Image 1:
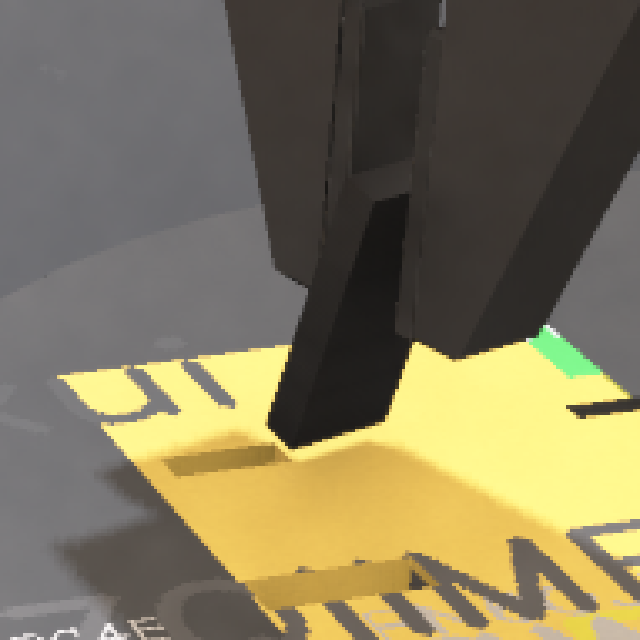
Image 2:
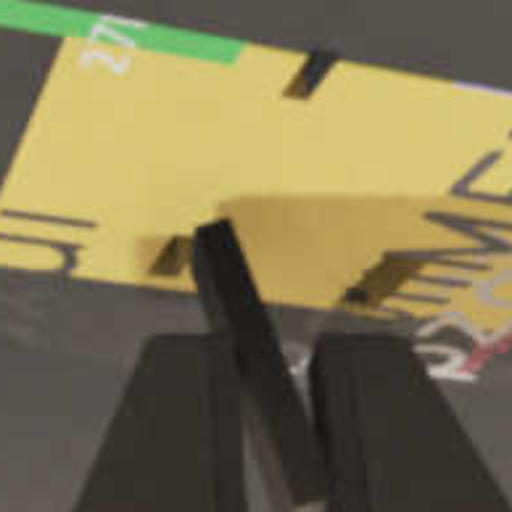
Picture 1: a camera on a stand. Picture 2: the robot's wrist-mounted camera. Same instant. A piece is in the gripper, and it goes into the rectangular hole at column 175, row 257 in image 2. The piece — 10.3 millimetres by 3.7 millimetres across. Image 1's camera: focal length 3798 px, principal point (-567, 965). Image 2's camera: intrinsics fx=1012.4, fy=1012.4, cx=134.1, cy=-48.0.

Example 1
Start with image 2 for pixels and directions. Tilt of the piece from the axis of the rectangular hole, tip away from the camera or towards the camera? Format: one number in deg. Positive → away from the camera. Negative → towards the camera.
-1.1
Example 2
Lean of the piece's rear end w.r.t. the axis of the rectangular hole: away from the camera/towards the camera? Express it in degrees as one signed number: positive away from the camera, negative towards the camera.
+1.1
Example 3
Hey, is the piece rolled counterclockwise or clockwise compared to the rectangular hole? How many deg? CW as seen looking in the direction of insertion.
Counterclockwise, 16.8°
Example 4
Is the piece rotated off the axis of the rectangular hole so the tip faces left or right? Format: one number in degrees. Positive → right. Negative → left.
-16.6
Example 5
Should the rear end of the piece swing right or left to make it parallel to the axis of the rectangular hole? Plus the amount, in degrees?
Left, 16.6°
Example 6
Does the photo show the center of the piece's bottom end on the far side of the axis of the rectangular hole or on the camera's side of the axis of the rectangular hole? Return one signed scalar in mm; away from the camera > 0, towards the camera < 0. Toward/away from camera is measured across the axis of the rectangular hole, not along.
-8
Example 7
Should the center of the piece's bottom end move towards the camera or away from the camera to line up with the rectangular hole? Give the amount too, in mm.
Away, 8 mm
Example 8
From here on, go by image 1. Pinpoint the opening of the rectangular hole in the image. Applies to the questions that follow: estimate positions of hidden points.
(226, 459)
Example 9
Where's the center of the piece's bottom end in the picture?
(325, 423)
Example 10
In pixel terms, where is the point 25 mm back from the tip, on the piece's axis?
(407, 182)
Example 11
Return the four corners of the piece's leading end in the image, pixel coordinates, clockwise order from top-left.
(264, 425), (359, 396), (385, 422), (291, 451)
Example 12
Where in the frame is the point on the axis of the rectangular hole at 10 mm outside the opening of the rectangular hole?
(234, 351)
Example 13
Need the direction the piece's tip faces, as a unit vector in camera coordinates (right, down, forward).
[-0.09, 0.68, 0.73]
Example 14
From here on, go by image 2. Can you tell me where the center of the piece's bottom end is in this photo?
(209, 244)
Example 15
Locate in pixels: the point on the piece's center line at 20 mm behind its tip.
(283, 447)
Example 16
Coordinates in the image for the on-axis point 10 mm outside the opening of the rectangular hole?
(178, 349)
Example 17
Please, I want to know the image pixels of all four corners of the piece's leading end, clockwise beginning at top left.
(193, 225), (229, 215), (222, 262), (189, 272)
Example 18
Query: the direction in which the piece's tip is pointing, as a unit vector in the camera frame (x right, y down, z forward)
[-0.28, -0.71, 0.64]
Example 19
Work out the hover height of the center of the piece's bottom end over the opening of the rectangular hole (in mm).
2 mm
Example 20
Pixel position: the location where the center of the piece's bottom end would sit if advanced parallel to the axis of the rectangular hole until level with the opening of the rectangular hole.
(207, 222)
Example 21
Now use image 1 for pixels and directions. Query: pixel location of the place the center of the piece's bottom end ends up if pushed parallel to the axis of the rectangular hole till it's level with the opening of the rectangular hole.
(323, 449)
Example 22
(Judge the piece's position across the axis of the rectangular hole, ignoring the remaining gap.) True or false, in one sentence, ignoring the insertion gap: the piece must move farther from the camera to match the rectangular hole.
False, it must not move farther from the camera.
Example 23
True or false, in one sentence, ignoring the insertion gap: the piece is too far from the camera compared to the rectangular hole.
True, it is too far from the camera.
